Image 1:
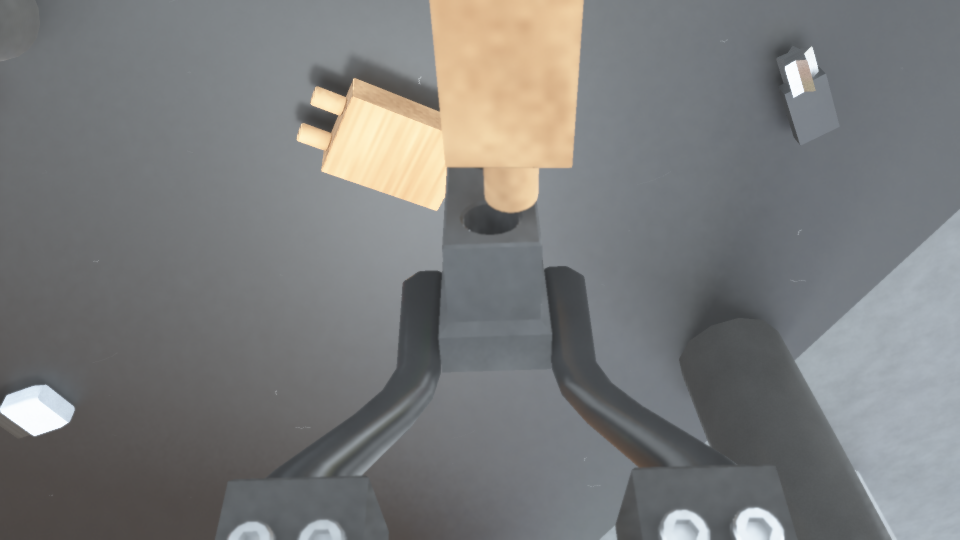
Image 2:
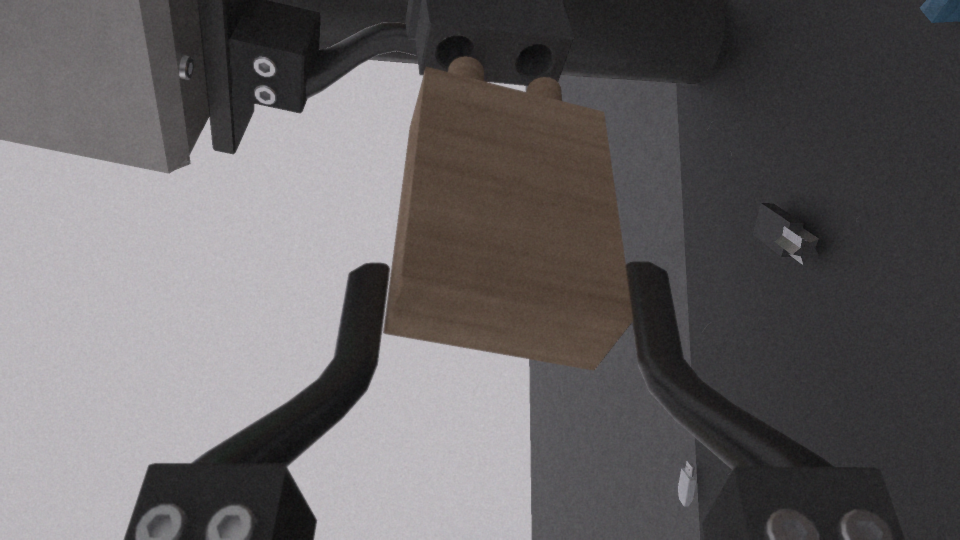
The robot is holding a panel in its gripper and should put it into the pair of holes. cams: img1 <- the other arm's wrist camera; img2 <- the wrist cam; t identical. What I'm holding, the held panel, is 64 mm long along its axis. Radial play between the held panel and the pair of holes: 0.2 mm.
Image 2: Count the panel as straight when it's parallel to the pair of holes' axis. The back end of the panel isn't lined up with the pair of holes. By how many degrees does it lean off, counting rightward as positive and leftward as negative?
-8°

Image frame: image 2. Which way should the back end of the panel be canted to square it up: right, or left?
It should be canted right.

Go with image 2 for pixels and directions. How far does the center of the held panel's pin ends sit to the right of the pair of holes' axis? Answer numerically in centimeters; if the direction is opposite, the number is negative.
0.1

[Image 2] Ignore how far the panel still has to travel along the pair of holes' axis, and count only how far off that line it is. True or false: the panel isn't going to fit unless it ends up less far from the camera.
True

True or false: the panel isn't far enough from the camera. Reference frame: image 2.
False

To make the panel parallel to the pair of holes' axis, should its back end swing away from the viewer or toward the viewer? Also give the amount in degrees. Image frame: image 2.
away, 4°

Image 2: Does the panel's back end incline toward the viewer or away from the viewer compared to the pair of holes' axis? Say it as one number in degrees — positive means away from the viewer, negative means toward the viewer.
-4

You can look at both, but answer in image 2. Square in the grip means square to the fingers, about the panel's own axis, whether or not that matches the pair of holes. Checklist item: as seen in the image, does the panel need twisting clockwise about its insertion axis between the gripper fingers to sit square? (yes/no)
No

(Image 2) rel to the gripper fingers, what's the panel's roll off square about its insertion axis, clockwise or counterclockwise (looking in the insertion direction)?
clockwise

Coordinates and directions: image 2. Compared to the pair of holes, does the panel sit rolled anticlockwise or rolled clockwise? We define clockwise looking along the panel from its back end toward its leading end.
clockwise

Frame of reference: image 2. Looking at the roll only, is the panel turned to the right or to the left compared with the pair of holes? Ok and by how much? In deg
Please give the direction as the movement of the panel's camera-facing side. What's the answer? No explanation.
right, 4°
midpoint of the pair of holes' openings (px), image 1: [490, 184]
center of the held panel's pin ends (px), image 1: [512, 159]
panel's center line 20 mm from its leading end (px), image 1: [511, 36]
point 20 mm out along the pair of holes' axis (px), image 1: [485, 54]
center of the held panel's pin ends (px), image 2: [505, 80]
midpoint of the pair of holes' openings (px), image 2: [496, 57]
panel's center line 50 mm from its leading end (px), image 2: [505, 261]
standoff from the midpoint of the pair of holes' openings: 0.3 cm
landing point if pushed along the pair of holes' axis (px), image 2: [503, 72]
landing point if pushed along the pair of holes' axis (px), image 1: [513, 174]

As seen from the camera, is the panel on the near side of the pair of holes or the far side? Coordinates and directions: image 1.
far

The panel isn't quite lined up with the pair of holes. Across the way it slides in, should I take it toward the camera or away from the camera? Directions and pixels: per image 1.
toward
